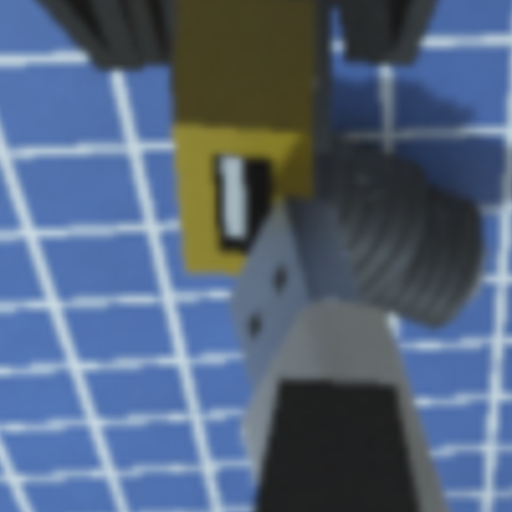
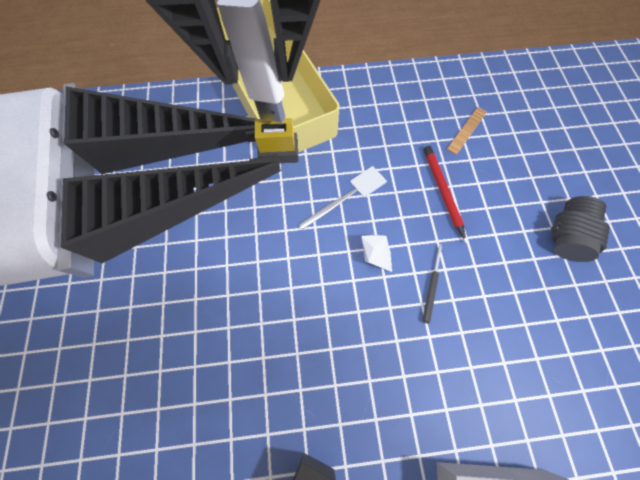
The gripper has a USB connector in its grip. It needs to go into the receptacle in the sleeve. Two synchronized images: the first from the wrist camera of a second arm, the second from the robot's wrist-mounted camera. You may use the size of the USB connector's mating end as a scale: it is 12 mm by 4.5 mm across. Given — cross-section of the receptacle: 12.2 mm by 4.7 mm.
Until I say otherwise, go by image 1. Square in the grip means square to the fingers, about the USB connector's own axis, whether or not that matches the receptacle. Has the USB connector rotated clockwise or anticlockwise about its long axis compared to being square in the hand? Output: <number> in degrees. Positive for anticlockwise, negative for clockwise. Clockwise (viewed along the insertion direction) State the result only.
-24
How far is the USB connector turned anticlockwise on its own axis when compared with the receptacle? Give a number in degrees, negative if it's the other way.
-23
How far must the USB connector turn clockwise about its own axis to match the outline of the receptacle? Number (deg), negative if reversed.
-23
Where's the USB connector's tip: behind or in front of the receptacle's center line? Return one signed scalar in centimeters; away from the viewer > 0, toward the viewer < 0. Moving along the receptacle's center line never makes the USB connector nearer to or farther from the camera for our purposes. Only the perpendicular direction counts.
0.00
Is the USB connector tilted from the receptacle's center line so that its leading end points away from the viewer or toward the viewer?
Away
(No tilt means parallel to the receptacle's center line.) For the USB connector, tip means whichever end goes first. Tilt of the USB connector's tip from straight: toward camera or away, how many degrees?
Away, 7°
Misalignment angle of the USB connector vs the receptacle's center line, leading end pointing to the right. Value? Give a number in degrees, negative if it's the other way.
-13
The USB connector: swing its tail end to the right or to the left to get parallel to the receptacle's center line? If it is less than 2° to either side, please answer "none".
Left
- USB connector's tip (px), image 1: x=277, y=250
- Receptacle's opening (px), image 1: x=244, y=207
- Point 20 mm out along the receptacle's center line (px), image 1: x=237, y=426
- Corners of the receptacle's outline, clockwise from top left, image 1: x=211, y=153, x=274, y=157, x=275, y=256, x=217, y=253
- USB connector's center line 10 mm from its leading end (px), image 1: x=305, y=349
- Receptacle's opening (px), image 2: x=273, y=127
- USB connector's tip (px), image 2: x=272, y=118
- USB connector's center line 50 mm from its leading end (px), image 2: x=239, y=4
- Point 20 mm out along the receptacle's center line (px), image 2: x=267, y=100
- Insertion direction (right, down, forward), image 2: [0.00, 0.29, 0.96]
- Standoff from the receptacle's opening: 0.39 cm
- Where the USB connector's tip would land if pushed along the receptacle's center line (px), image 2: x=273, y=123
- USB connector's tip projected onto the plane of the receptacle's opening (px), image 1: x=278, y=210
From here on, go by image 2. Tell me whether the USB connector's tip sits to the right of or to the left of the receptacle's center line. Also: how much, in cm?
Right, 0.06 cm
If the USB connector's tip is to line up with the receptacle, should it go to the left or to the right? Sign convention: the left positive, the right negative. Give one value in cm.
0.06
